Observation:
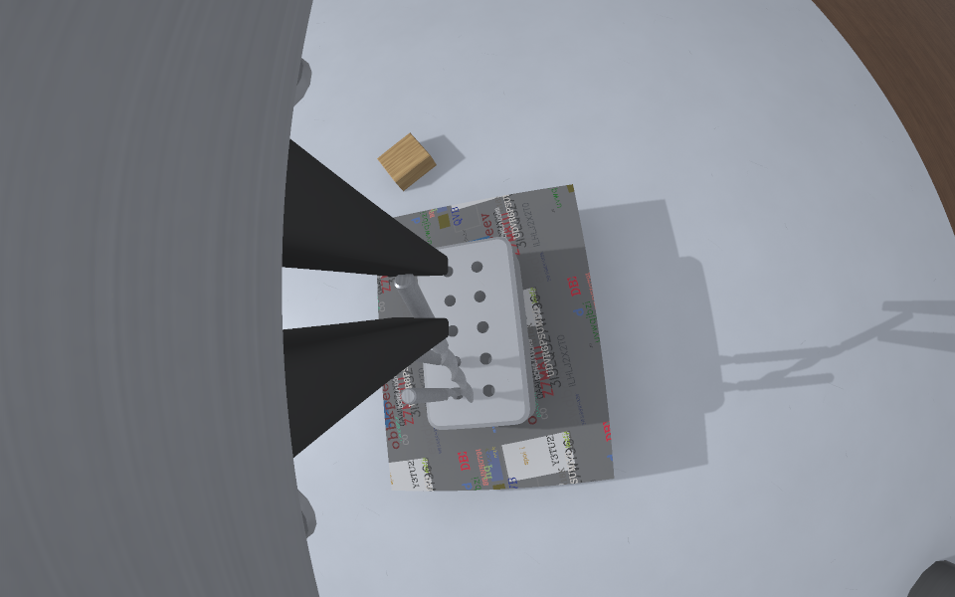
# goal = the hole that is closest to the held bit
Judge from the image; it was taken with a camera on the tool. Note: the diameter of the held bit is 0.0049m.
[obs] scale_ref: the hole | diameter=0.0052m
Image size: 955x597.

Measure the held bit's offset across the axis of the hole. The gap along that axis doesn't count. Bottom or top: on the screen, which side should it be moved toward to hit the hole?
top
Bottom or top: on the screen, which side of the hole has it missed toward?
bottom
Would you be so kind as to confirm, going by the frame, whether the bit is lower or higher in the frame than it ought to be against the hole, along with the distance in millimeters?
Lower, 2.4 mm
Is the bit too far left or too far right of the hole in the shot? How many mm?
Left, 3.8 mm
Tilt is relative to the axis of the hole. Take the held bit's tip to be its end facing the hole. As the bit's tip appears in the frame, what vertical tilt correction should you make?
Tip tilted up
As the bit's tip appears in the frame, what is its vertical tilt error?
Tip tilted down
